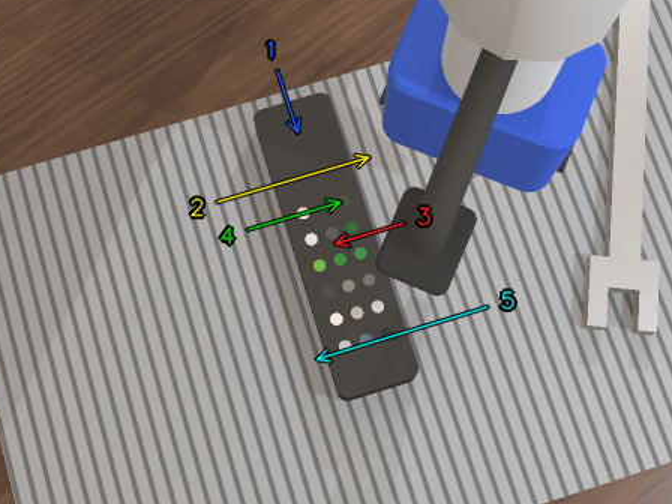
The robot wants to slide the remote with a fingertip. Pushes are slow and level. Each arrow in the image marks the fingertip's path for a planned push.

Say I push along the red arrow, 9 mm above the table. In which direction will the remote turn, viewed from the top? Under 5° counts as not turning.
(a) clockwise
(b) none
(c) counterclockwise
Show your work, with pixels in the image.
The push goes from [404, 223] to [335, 243].
In the image, it goes mostly left.
The center of mass is at [333, 244].
The push's line passes through the center of mass.
Pushing left, through the center of mass, slides it with almost no turn.
Answer: b
